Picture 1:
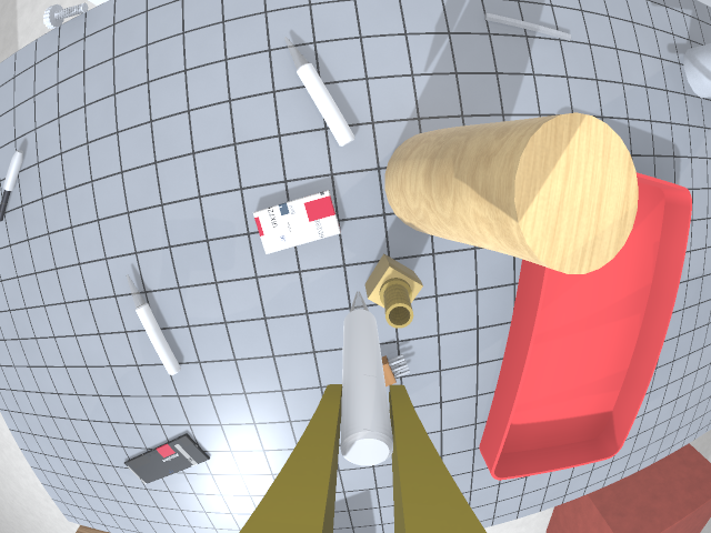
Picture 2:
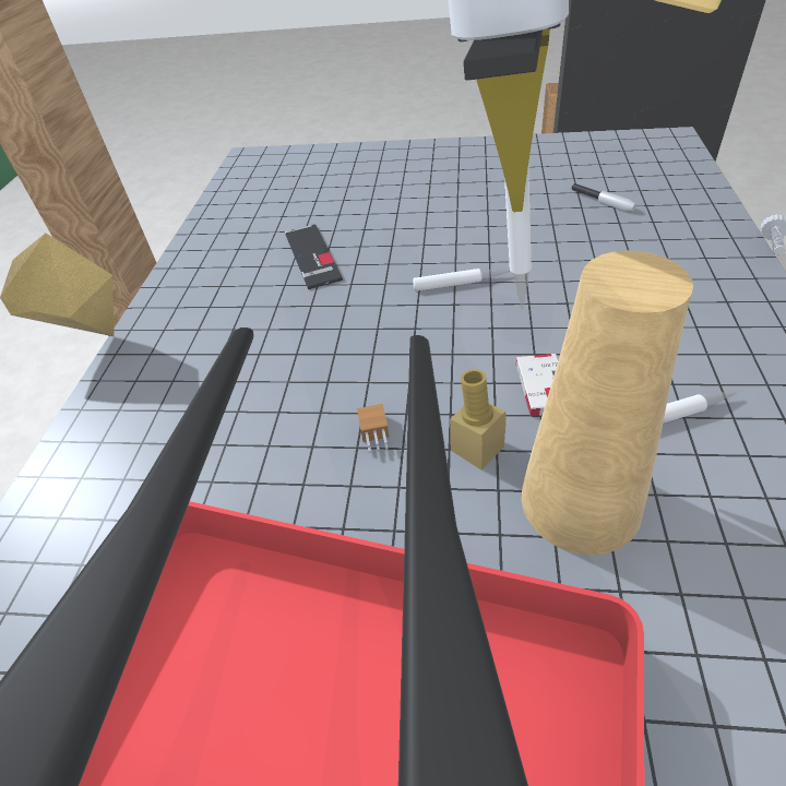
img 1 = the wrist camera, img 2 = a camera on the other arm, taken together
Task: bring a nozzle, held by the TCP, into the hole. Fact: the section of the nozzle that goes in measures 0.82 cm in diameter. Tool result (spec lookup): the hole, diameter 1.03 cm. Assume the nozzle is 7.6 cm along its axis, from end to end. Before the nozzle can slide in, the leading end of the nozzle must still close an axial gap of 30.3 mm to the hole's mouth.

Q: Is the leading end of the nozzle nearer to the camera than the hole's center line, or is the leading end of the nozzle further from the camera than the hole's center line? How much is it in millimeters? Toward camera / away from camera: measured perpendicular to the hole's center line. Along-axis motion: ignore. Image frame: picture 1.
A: 26.7 mm nearer

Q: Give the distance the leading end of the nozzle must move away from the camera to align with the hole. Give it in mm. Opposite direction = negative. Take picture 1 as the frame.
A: 26.7

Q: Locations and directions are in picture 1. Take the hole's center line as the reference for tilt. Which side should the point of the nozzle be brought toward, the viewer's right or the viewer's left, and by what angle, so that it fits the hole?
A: The viewer's right, 2.7°

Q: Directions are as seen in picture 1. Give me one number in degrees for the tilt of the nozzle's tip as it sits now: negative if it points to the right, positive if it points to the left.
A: +2.7°
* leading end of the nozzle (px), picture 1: (358, 293)
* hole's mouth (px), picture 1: (399, 316)
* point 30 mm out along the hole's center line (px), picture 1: (405, 350)
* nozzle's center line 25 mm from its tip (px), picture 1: (360, 325)
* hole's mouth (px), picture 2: (473, 377)
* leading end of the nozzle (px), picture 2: (522, 308)
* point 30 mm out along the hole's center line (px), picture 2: (468, 331)
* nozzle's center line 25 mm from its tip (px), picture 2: (520, 266)
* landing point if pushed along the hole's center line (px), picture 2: (524, 355)
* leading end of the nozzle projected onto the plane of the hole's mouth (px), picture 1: (359, 266)
